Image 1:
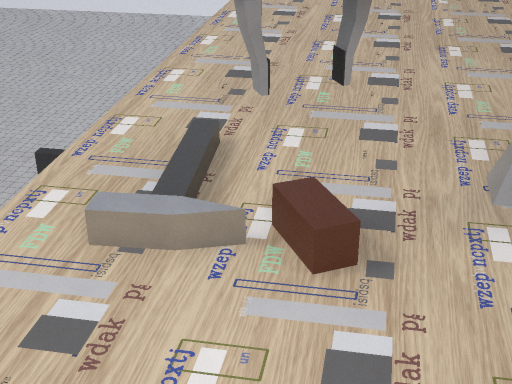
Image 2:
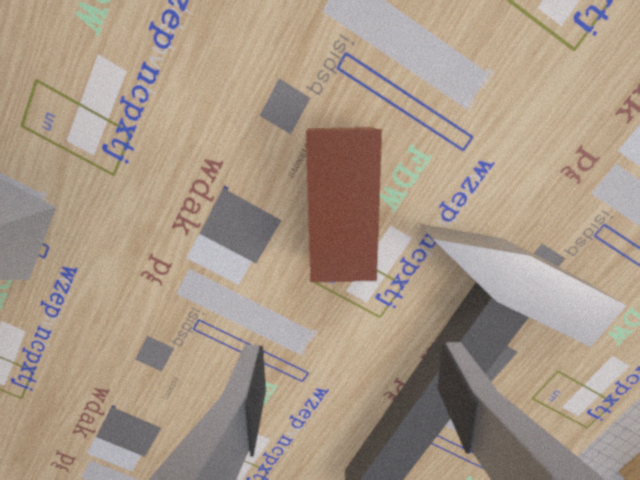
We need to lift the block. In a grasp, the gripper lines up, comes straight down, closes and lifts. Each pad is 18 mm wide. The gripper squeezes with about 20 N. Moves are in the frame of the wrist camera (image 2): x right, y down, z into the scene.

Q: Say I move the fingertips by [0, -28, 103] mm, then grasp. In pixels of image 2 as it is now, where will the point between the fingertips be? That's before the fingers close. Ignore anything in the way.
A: [337, 262]

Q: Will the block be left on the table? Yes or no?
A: No

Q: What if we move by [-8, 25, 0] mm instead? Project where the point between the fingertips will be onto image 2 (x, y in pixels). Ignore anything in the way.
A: [326, 445]

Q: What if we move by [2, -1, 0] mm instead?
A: [358, 362]

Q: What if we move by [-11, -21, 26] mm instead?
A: [318, 291]

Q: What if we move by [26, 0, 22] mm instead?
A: [415, 347]

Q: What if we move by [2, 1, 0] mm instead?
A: [358, 371]

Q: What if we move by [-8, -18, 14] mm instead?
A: [327, 304]

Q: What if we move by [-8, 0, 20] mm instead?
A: [326, 348]
